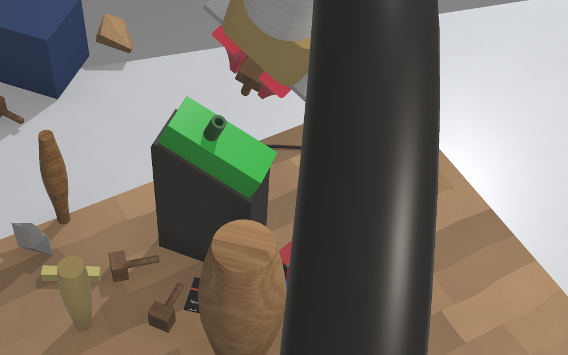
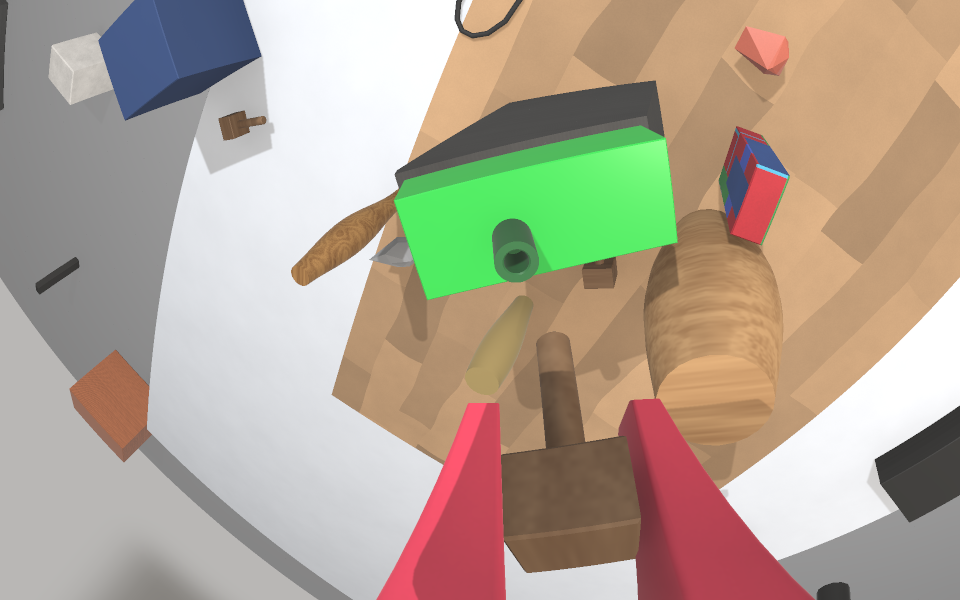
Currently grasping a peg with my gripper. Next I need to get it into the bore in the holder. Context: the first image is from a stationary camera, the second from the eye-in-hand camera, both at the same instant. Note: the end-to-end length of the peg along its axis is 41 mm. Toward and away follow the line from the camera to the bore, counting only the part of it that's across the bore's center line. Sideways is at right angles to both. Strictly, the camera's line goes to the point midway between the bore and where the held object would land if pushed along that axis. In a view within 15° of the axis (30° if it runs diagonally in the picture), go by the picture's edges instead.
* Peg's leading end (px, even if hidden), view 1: (244, 92)
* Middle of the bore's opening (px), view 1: (219, 121)
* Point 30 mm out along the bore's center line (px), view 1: (233, 99)
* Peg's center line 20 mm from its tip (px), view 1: (250, 80)
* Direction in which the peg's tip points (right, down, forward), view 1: [-0.22, 0.32, 0.92]
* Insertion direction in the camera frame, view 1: [-0.39, 0.48, 0.79]
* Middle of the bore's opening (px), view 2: (516, 262)
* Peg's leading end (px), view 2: (552, 340)
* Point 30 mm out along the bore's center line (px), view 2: (527, 320)
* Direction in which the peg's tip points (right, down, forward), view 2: [0.00, -0.69, 0.73]
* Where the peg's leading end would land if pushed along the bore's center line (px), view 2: (530, 254)
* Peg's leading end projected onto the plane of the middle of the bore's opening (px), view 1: (224, 123)
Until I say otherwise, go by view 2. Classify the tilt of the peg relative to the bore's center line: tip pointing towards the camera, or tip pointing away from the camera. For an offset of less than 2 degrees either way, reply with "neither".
Towards
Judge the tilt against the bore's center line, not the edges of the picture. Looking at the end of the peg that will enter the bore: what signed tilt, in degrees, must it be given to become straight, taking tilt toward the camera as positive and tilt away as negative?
-14.9°
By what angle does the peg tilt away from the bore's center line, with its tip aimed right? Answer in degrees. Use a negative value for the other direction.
4.1
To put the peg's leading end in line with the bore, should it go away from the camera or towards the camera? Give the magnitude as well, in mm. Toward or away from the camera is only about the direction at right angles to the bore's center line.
1 mm away
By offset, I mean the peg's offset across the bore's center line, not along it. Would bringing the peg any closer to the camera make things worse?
Yes
